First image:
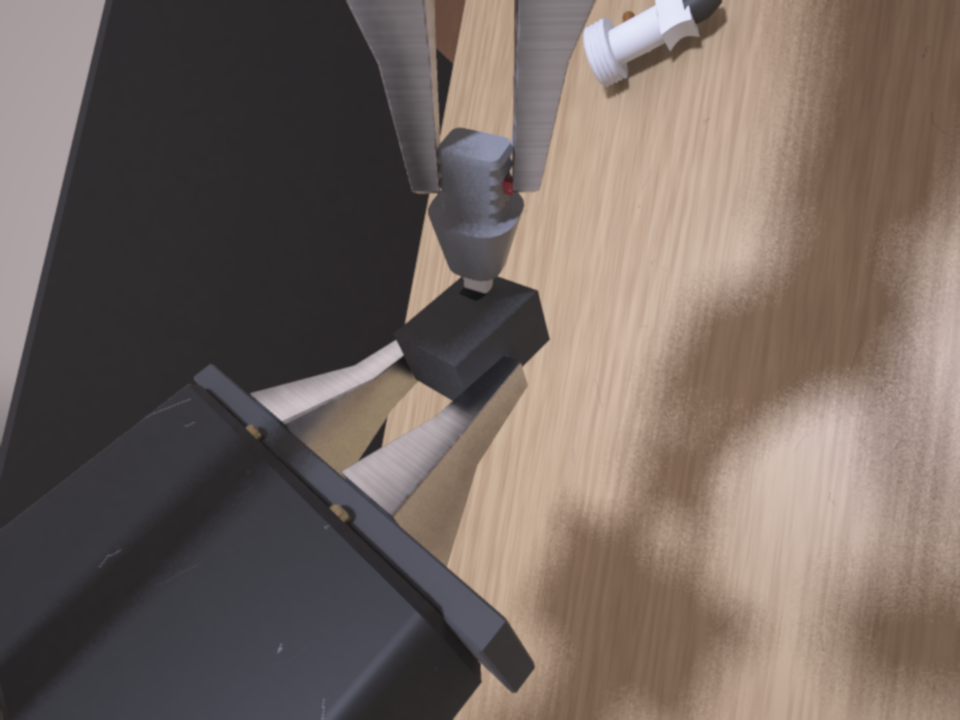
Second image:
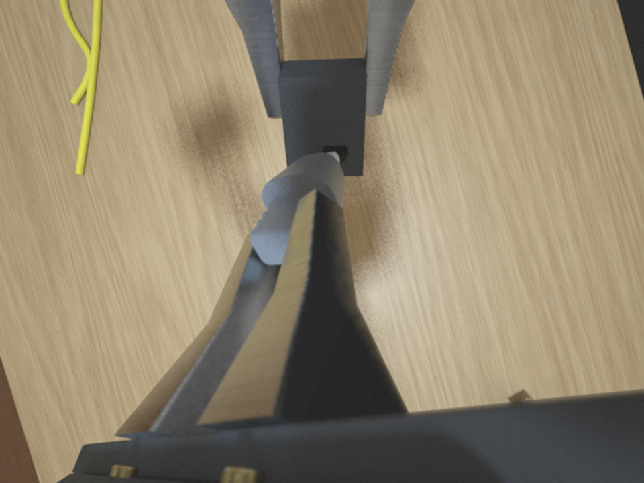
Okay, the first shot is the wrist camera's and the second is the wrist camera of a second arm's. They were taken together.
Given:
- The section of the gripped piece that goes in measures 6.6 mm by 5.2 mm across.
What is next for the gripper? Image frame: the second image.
Swing the gripped piece's tail end 15.6° right and 4.1° to the near side, pivoting on its tip. Turn it 18.9° clockwise, as seen from its tail end. Move the gripped piece 2 mm right and 1 mm to the near side. Then slide it straight in.
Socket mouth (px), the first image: (473, 292)
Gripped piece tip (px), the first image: (478, 285)
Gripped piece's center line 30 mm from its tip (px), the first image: (475, 172)
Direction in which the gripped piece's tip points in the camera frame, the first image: [0.02, 0.61, 0.79]
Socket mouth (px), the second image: (335, 152)
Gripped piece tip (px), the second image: (328, 159)
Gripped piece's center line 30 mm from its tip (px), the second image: (289, 230)
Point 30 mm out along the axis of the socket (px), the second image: (336, 216)
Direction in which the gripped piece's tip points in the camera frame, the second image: [0.30, -0.66, 0.69]
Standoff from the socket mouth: 2 mm
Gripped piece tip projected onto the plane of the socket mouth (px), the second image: (328, 154)
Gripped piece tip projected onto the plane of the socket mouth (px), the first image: (480, 293)

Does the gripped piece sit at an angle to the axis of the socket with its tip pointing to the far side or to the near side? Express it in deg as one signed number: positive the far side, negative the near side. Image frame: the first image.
10.9

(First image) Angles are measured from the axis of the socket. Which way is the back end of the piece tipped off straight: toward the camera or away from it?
The back end is tipped toward the camera.

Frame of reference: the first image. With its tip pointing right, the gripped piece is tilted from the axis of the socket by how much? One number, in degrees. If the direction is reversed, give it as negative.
-12.0

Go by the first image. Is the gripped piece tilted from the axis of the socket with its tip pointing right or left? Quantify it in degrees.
Left, 12.0°
